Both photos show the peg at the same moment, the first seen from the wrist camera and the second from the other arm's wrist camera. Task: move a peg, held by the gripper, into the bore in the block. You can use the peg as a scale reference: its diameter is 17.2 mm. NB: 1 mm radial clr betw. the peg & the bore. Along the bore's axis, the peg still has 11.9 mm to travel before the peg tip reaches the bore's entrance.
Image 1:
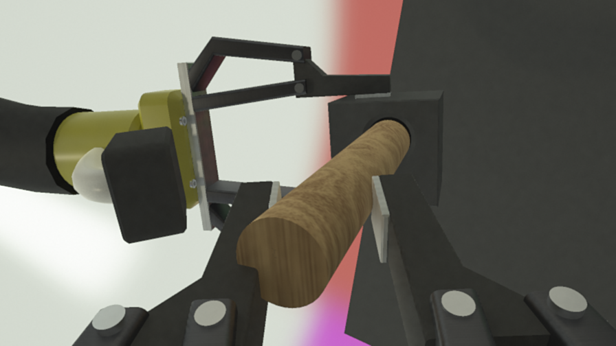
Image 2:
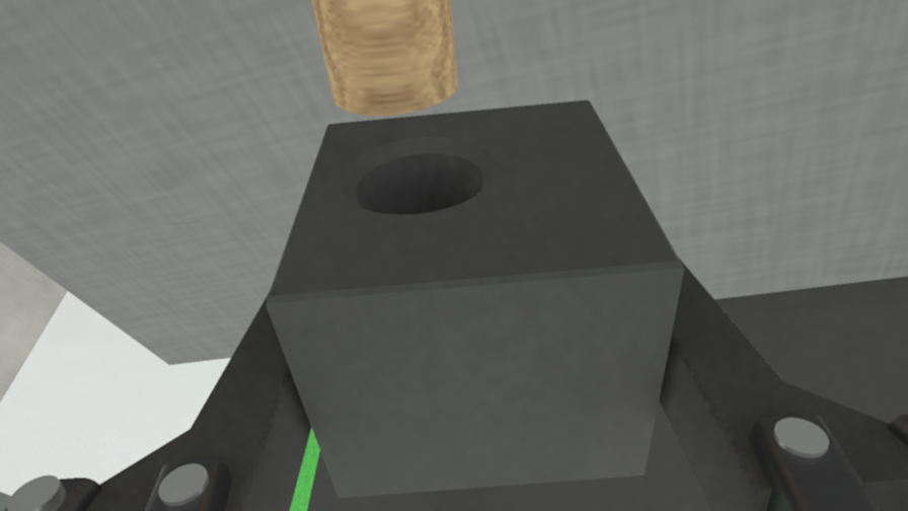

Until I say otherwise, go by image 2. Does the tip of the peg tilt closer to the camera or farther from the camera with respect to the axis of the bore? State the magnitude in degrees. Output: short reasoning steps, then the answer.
Tip at (395, 89)
10 mm back along its center line: (384, 13)
If it were straight, that would be at (384, 13)
The difference has a component of 0.3 px closer to the camera
At about 2.0 px/mm, that's 0.3 / 2.0 = 0.2 mm
Its rear end leans asin(0.2 / 10) = 1° that way, so its tip points farther from the camera
So: farther, 1 degree
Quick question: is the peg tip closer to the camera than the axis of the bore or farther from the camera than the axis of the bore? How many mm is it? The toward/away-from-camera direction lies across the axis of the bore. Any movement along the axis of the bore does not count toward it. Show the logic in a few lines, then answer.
Image 2: tip at (395, 89), bore at (418, 171)
Image 1: tip at (387, 141), bore at (387, 139)
Let g be the gap along the axis, d the offset away from image 2's camera, and s the offset to the right in image 2
s ≈ -1.5 mm
In image 2 it looks 11.5 mm out along the axis: 0.88 g + 0.47 d = 11.5
In image 1 it looks 0.5 mm out along the axis: 0.25 g - 0.69 d + 0.68 s = 0.5
Solving: g = 11.9 mm, d = 2.1 mm
So: farther, 2.1 mm
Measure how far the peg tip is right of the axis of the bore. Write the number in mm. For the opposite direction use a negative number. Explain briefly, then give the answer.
Tip at (395, 89), bore at (418, 171)
Gap along the axis ≈ 11.9 mm
Pushed straight in, it lands at (407, 166)
Its miss has a component of 10.1 px left
Scale that way ≈ 6.74 px/mm
Offset = 10.1 / 6.74 = 1.5 mm
So: -1.5
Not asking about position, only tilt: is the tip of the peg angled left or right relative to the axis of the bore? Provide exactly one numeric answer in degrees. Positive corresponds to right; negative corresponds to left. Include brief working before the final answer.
Tip at (395, 89)
10 mm back along its center line: (384, 13)
If it were straight, that would be at (384, 13)
The difference has a component of 0.0 px left
At about 7.88 px/mm, that's 0.0 / 7.88 = 0.0 mm
Its rear end leans asin(0.0 / 10) = 0° that way
So: 0
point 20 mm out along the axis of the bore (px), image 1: (379, 150)
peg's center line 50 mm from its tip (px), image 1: (356, 177)
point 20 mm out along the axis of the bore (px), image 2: (398, 31)
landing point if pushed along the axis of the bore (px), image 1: (392, 135)
